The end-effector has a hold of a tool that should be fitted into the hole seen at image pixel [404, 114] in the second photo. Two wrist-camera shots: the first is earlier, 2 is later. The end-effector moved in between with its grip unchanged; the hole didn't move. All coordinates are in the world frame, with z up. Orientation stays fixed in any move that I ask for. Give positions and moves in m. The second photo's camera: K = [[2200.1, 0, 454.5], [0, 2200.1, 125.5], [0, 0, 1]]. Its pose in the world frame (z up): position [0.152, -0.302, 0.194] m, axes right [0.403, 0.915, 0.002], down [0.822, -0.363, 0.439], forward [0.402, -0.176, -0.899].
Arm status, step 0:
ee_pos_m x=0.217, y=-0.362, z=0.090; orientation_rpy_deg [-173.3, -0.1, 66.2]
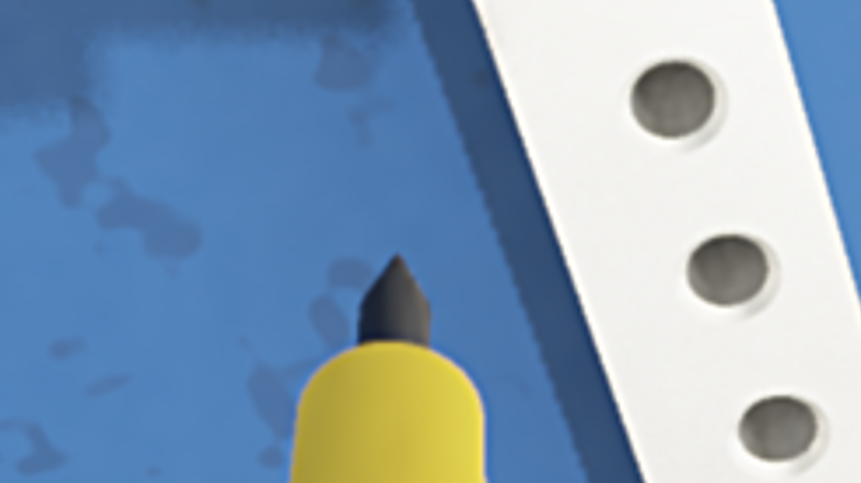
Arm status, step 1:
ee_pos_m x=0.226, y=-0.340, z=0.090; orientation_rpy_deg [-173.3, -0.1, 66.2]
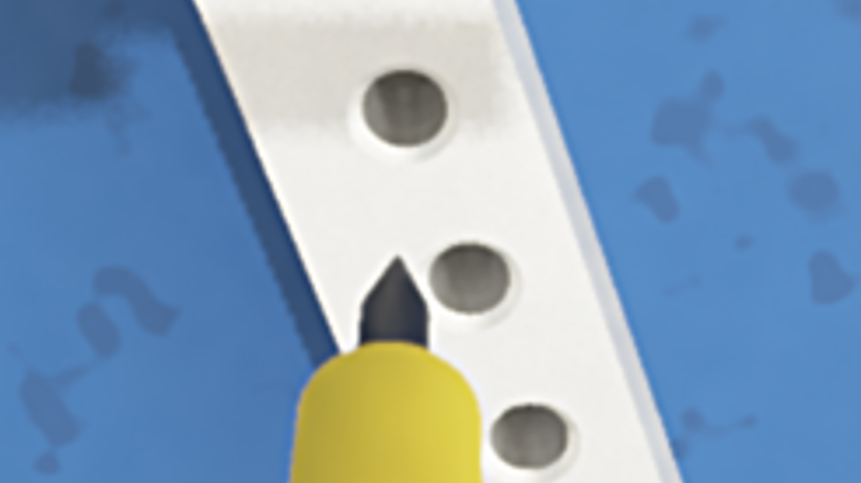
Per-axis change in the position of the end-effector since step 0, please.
x=0.009, y=0.022, z=0.000
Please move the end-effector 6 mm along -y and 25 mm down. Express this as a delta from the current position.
x=0.000, y=-0.006, z=-0.025
